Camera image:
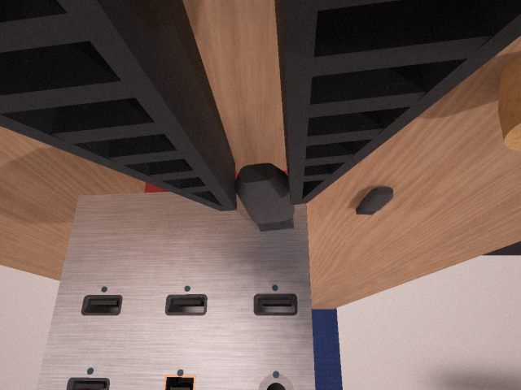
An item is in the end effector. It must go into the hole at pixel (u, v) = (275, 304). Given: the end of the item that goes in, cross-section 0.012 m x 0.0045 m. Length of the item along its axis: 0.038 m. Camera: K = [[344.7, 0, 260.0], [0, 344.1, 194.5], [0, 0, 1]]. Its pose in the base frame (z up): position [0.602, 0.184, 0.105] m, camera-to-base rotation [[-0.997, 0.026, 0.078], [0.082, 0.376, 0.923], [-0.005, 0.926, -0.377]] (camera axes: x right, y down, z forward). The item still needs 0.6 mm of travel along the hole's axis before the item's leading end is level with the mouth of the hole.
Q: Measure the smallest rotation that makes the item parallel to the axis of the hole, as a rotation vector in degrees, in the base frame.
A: [-3, 0, -3]

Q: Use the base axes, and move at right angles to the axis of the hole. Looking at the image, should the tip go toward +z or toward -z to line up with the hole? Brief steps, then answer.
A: Move to the right ≈ -1.0 mm, along [-1.00, -0.03, -0.01]
Move toward the bottom of the picture ≈ 27.1 mm, along [-0.01, 0.00, 1.00]
z: -1.0 × -0.01 + 27.1 × 1.0 = 27.1 mm
Answer: +z

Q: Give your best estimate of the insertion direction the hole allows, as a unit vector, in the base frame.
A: [-0.03, 1.00, 0.00]

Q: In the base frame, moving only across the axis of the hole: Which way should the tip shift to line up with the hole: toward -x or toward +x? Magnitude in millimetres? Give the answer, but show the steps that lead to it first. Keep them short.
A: Move to the right ≈ -1.0 mm, along [-1.00, -0.03, -0.01]
Move toward the bottom of the picture ≈ 27.1 mm, along [-0.01, 0.00, 1.00]
x: -1.0 × -1.0 + 27.1 × -0.01 = 0.7 mm
Answer: 0.7 mm +x

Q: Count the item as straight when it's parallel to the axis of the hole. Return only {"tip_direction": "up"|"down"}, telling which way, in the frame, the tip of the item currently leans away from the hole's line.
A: {"tip_direction": "down"}

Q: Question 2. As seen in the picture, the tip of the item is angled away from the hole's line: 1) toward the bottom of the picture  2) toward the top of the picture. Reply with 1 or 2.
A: 1

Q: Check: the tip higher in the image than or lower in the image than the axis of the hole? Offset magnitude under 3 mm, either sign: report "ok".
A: Higher

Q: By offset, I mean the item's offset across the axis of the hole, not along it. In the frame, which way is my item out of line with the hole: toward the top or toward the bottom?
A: top

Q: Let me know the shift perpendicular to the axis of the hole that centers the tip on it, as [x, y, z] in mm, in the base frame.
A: [0.9, 0.0, 27.1]

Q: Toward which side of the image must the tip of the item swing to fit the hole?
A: Left

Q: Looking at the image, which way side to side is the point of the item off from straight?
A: Right

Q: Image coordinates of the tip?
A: (276, 224)

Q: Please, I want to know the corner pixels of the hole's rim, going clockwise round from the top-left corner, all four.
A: (256, 296), (294, 296), (294, 312), (256, 312)

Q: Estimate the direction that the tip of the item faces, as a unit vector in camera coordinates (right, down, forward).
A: [0.17, 0.42, 0.89]

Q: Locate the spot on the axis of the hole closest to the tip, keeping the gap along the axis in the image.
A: (275, 304)

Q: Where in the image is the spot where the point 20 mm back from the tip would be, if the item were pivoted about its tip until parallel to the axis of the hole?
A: (272, 204)

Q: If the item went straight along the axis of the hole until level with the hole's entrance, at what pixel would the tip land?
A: (276, 224)
